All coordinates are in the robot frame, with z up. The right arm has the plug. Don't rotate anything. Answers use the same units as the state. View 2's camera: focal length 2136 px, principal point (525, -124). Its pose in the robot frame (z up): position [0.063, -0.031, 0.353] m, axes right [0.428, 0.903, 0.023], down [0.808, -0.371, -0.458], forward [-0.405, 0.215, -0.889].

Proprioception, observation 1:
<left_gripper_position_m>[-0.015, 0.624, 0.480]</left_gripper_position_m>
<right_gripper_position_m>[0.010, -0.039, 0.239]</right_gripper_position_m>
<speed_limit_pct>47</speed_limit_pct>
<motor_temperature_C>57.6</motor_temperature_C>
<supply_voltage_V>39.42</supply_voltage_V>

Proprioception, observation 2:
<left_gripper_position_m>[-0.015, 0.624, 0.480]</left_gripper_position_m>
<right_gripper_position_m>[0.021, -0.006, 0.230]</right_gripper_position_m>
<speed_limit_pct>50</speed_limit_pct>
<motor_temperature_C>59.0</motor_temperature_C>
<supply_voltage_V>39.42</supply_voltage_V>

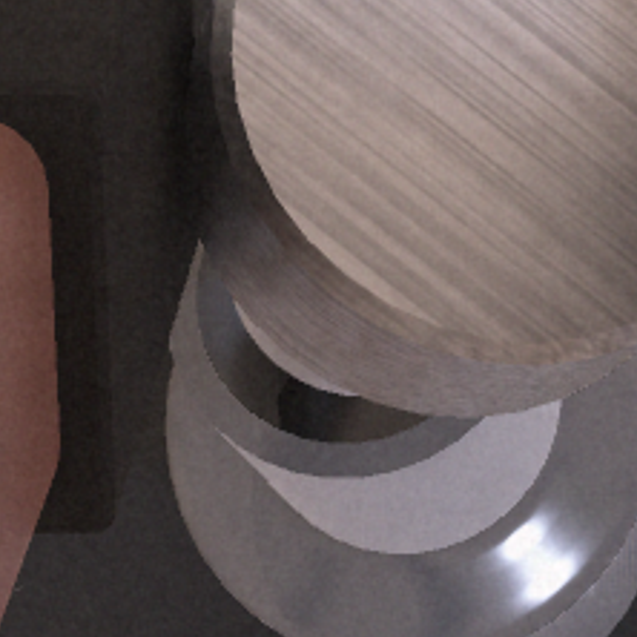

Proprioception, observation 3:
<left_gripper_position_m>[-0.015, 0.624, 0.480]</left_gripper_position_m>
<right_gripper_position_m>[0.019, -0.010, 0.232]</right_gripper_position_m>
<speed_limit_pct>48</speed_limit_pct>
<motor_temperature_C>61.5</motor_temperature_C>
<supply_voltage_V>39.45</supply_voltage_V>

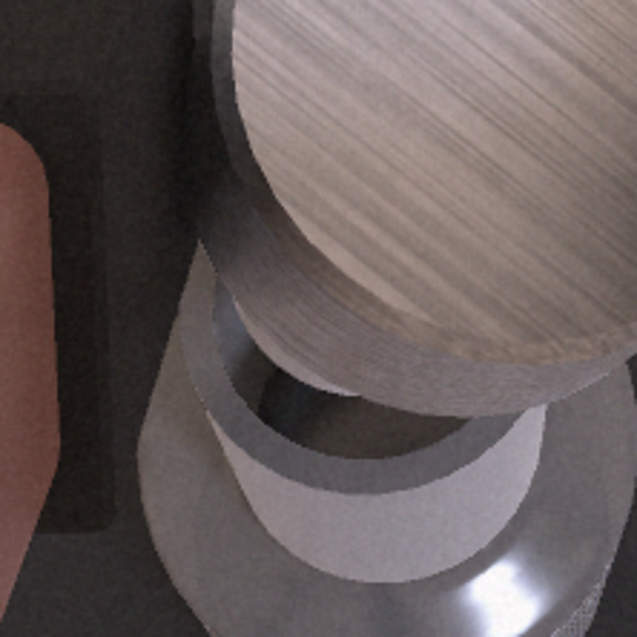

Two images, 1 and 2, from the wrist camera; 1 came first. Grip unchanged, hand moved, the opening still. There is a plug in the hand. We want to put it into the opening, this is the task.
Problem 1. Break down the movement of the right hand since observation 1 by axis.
[0.009, 0.029, -0.007]

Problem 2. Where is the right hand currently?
[0.019, -0.010, 0.232]

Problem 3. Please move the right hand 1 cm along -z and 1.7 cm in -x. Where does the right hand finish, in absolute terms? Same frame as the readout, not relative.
[0.002, -0.010, 0.222]

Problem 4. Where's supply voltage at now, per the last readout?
39.45 V

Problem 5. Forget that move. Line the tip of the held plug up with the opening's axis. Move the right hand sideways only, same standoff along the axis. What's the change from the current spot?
[-0.001, 0.000, 0.000]
